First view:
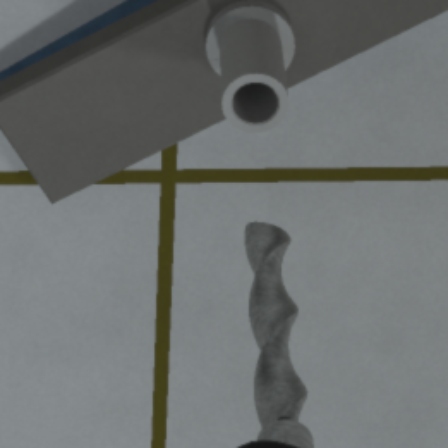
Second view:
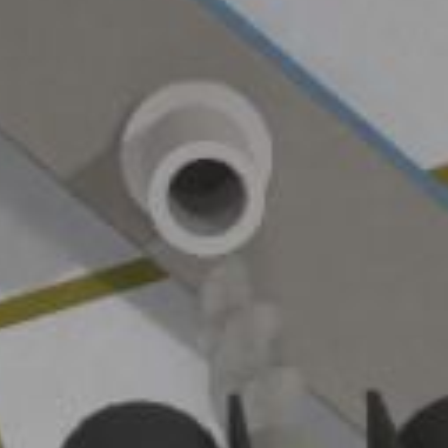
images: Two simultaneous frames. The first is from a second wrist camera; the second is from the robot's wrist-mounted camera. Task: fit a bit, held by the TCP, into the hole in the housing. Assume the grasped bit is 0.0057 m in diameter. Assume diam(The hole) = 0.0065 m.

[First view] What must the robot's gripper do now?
It's lined up and straight, so guide it straight in.
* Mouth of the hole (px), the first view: (255,103)
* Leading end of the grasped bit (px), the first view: (267,232)
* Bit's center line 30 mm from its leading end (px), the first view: (280,390)
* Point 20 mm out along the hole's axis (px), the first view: (261,177)
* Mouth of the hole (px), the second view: (206,198)
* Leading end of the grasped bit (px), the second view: (232,295)
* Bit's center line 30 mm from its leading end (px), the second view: (268,430)
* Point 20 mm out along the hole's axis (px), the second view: (220,254)
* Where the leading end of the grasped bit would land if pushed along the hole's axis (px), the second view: (207,196)
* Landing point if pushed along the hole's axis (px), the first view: (256,104)
